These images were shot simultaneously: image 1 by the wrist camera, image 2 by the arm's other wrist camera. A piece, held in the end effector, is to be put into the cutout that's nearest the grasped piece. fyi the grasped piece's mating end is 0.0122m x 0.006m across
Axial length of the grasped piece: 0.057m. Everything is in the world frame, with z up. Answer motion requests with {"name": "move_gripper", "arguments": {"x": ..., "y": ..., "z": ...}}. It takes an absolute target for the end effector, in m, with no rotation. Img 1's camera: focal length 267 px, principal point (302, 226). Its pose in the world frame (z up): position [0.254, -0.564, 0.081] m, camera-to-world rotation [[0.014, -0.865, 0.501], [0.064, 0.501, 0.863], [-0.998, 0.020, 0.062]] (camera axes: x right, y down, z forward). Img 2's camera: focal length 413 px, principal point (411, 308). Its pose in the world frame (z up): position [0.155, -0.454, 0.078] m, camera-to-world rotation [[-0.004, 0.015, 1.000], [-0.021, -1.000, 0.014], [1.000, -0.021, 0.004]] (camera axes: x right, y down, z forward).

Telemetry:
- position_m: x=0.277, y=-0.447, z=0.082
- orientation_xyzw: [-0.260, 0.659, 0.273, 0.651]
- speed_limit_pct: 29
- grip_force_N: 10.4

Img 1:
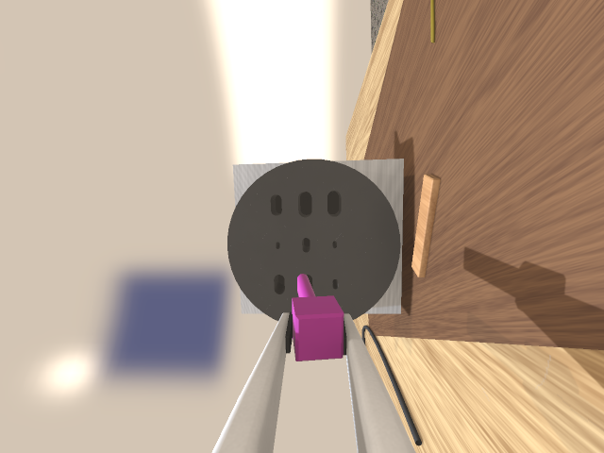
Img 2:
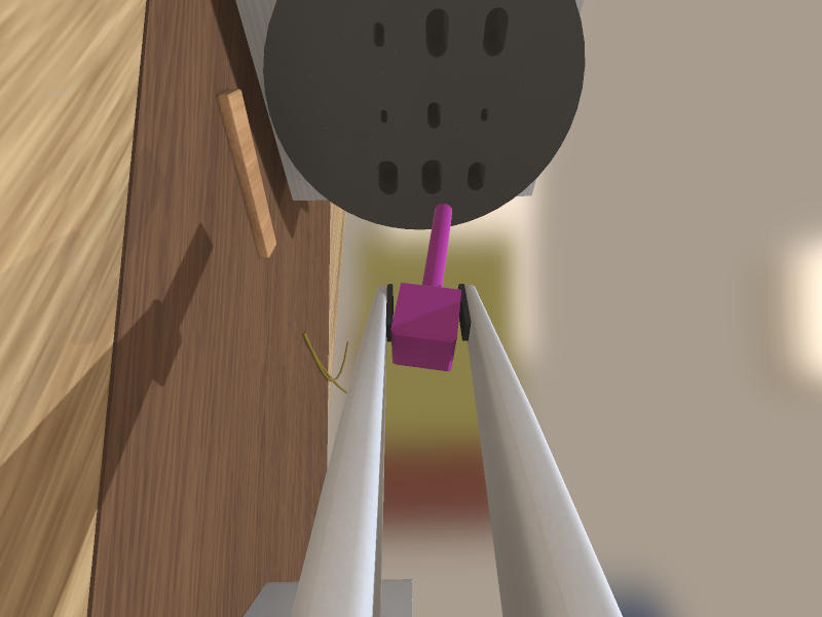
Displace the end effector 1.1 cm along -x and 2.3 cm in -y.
{"name": "move_gripper", "arguments": {"x": 0.266, "y": -0.470, "z": 0.082}}
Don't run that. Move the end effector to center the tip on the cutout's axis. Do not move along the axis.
{"name": "move_gripper", "arguments": {"x": 0.282, "y": -0.451, "z": 0.083}}
